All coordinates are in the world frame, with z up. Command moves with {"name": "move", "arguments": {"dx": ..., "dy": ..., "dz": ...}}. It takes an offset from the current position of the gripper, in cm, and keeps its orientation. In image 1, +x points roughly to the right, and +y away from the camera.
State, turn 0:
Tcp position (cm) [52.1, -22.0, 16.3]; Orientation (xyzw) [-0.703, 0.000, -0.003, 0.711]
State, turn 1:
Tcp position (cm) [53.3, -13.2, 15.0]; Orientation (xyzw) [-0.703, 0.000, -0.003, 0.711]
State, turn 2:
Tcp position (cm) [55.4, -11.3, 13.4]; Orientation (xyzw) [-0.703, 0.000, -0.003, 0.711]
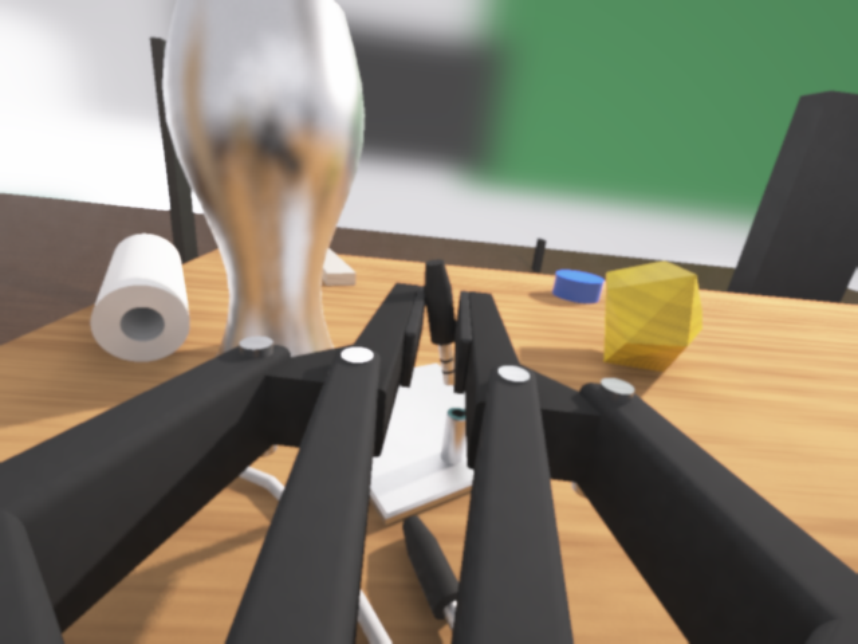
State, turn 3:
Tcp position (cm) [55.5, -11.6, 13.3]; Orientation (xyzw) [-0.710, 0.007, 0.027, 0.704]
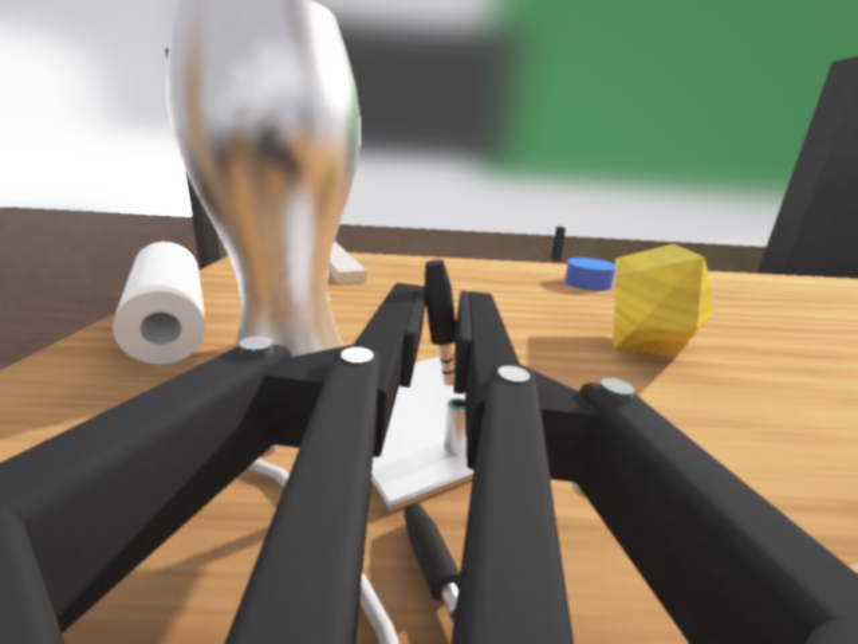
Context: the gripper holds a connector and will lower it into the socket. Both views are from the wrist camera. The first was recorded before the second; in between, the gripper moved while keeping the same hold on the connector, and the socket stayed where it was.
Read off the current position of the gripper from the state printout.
[55.5, -11.6, 13.3]
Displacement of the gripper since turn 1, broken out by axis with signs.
[2.2, 1.6, -1.7]
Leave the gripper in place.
{"name": "move", "arguments": {"dx": 0.0, "dy": 0.0, "dz": 0.0}}
